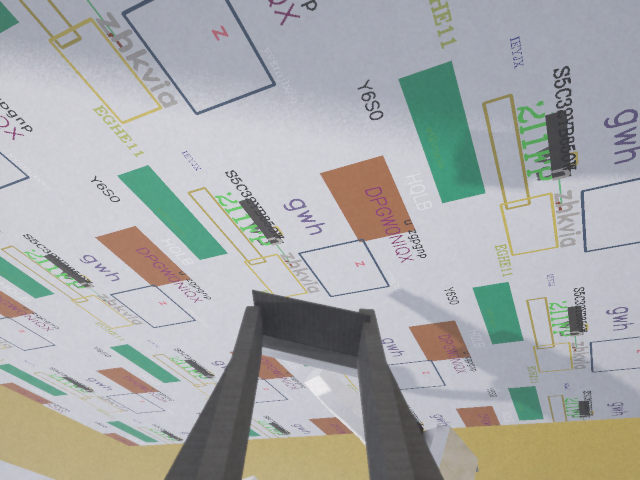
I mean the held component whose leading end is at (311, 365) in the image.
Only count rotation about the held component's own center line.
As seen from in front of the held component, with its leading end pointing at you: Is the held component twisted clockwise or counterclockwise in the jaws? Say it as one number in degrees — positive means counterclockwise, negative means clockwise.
15
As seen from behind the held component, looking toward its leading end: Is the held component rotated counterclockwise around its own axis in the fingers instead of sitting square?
no
